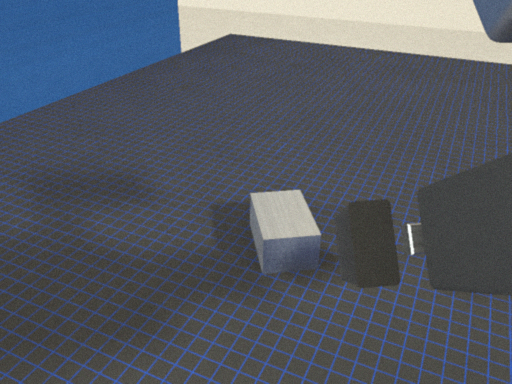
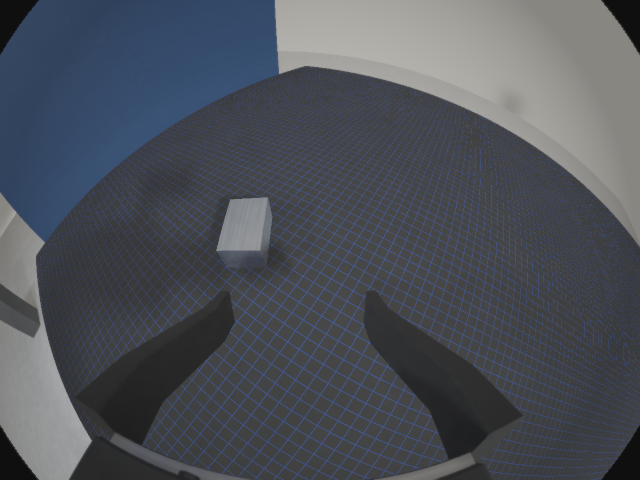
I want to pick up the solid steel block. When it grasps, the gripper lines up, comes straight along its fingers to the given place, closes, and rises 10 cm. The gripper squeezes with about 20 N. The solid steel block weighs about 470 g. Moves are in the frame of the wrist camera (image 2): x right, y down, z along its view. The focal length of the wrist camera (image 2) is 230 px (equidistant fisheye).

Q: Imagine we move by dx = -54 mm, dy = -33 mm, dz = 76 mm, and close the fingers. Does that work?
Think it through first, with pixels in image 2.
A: Open fingertips: [208, 243] and [284, 242]
Their height above the table: 15 mm
Way in: clear.
The fingers overlap it by 20 mm from their tips.
Width at the pads: 37 mm
Once gripped, the pads press on it head-on.
Weight: about 470 g
Center of mass: [247, 231]
The pads can hold that.
Answer: Yes
